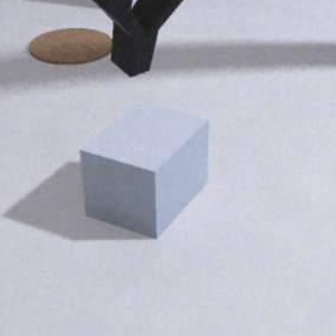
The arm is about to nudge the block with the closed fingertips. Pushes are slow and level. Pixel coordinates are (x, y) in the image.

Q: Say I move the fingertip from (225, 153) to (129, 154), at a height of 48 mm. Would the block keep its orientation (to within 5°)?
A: No
